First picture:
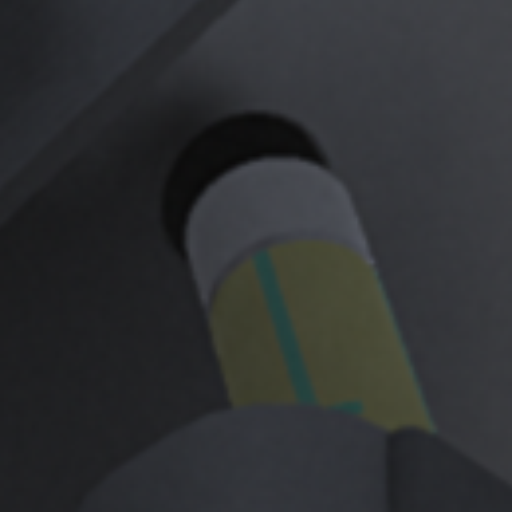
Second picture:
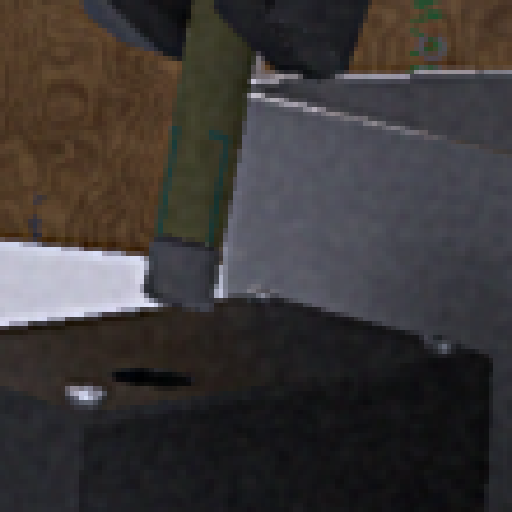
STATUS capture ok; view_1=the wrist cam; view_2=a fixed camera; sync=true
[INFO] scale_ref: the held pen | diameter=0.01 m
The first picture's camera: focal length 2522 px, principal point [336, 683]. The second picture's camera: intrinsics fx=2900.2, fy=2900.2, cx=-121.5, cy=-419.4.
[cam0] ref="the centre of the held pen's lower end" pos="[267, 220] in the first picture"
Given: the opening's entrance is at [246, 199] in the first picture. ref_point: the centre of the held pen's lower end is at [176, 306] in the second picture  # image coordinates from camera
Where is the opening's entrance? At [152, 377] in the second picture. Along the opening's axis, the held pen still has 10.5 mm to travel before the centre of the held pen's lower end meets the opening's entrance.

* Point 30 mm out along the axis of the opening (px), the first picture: [436, 408]
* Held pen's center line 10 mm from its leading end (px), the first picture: [301, 325]
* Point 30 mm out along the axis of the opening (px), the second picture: [162, 157]
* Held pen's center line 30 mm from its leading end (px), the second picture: [214, 87]
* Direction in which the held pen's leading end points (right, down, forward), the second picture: [-0.20, 0.95, -0.25]
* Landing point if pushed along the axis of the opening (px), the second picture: [173, 384]
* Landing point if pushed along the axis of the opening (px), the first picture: [208, 155]

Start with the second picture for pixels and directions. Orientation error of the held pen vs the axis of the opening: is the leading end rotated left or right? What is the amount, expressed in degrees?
Left, 7 deg

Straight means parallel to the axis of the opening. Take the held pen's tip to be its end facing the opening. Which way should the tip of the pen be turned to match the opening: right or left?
Right

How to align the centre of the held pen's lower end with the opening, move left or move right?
Left

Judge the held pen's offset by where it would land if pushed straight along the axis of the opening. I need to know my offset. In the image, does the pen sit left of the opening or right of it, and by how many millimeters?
Right of it, 2.8 mm

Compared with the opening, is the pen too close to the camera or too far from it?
Too close

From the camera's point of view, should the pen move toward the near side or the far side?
Toward the far side.

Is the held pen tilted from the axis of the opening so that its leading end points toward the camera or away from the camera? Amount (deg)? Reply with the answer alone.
Toward, 13 deg

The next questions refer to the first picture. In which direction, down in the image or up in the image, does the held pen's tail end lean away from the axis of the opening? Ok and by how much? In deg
Down, 12 deg

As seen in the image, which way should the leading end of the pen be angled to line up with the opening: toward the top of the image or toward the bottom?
bottom

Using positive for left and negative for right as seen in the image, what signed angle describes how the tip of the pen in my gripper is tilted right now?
-9°
